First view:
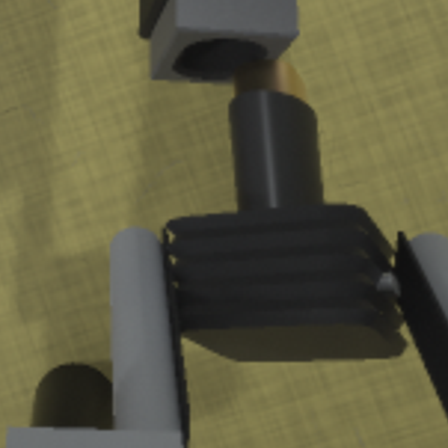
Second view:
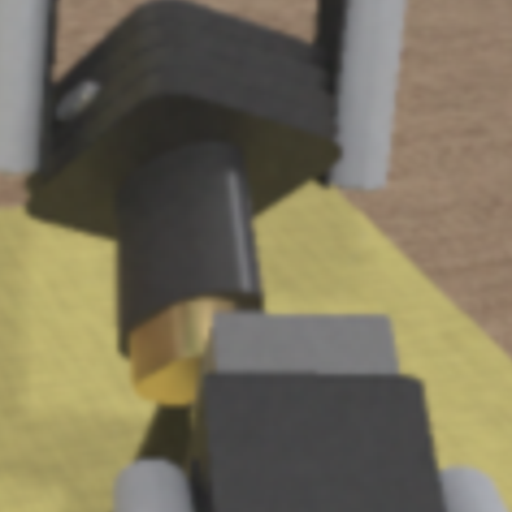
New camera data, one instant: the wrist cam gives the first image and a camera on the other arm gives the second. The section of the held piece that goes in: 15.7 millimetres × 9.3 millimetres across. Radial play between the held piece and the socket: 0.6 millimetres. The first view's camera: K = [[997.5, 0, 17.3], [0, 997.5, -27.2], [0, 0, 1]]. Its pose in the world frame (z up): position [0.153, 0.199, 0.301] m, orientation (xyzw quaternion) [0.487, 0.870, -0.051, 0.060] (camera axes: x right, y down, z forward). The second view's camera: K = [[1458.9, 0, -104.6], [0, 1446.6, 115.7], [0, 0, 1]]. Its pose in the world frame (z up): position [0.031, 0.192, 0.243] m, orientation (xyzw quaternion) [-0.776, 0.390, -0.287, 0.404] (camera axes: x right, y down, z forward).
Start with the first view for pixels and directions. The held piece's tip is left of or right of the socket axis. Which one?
Right

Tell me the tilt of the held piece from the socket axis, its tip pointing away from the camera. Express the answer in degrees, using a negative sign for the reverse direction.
5

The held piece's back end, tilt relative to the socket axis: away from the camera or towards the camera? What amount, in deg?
5 degrees towards

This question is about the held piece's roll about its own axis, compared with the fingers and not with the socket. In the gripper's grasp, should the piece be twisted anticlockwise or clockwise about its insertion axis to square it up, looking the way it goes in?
Clockwise

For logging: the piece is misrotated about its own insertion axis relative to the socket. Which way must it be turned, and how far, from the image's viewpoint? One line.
clockwise 30 degrees

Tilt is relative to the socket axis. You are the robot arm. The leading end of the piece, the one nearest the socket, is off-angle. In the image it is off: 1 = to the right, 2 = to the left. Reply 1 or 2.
2

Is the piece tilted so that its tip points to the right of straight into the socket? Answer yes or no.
no

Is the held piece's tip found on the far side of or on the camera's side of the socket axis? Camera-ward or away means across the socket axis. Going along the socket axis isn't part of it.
Far side

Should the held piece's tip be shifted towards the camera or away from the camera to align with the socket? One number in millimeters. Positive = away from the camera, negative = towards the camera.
-6.7
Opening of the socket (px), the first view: [218, 60]
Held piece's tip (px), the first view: [269, 78]
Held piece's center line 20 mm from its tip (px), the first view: [281, 209]
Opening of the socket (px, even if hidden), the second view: [283, 367]
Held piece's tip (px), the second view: [192, 379]
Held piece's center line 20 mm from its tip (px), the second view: [179, 214]
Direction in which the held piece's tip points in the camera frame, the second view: [-0.03, 0.84, -0.53]
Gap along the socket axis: 0.7 mm
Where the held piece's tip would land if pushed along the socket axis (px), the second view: [193, 386]
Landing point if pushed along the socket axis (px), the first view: [269, 73]
